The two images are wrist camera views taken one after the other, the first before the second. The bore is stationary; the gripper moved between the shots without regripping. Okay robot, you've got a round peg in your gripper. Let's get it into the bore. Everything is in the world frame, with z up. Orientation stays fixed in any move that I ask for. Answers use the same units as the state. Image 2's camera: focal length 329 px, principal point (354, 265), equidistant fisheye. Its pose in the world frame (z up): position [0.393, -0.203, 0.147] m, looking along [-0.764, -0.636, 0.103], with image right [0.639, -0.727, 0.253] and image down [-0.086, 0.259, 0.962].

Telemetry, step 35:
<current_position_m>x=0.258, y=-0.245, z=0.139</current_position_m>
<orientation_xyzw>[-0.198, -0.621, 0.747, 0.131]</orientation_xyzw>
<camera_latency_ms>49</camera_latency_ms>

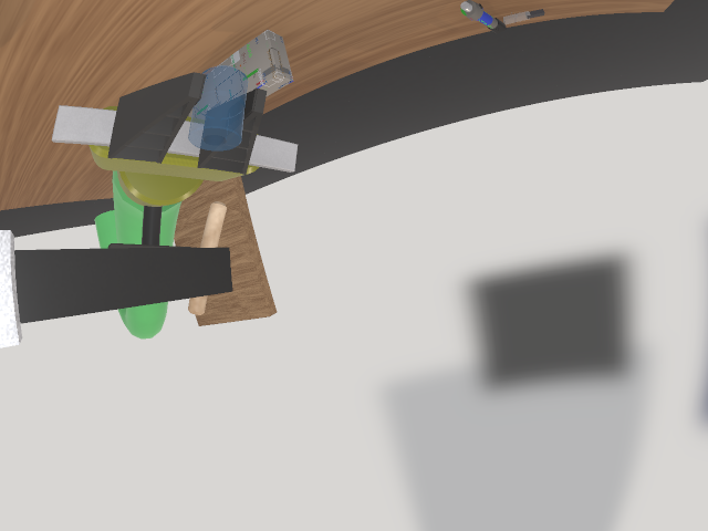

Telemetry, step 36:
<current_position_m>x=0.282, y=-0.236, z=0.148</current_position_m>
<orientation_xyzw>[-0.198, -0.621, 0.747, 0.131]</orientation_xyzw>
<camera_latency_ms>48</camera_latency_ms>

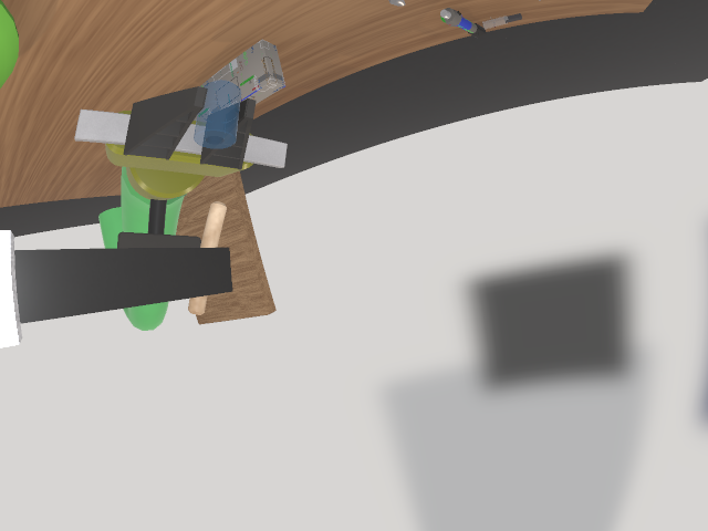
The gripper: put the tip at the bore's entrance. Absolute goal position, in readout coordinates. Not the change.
x=0.277, y=-0.241, z=0.122

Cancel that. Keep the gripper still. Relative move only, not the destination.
x=0.000, y=0.000, z=0.000
